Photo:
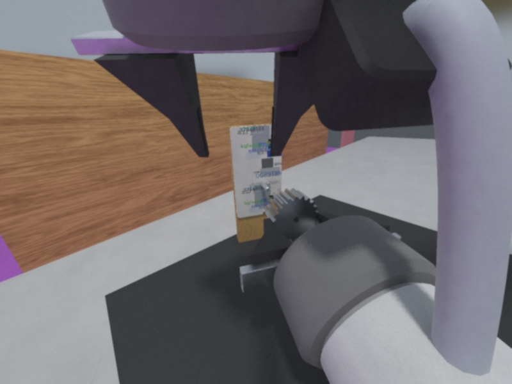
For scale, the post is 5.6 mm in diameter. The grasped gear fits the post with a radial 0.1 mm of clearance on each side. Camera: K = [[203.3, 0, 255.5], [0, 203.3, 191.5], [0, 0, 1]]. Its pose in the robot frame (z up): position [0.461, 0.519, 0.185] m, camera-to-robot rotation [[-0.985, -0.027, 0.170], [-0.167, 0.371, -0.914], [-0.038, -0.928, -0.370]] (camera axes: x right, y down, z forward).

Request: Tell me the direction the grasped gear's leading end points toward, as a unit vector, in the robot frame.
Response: [0.42, -0.91, 0.00]

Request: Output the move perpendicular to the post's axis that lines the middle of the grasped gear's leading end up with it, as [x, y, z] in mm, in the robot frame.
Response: [-0.1, 0.0, 0.0]

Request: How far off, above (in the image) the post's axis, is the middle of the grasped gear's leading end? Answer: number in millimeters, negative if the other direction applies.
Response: 0
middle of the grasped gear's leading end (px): [286, 209]
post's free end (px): [268, 189]
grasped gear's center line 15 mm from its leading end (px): [293, 216]
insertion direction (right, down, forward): [-0.27, -0.35, 0.90]
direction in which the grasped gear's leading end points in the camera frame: [-0.26, -0.35, 0.90]
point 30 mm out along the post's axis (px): [276, 198]
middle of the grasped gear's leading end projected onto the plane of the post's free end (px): [268, 189]
